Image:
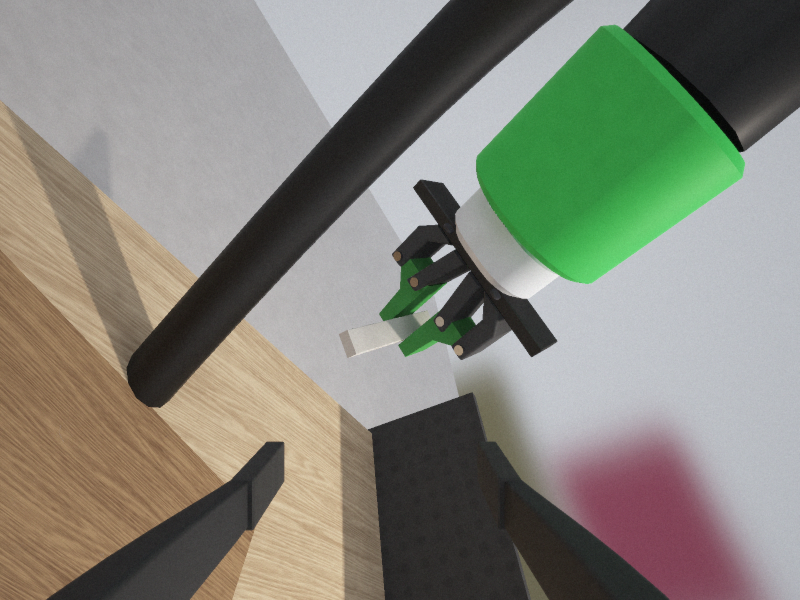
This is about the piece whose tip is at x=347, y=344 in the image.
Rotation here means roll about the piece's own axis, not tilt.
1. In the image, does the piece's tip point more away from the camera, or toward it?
Toward
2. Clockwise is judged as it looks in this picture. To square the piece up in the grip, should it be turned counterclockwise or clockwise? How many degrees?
Counterclockwise, 14°
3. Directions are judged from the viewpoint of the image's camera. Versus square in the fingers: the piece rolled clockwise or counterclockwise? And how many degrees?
Clockwise, 14°
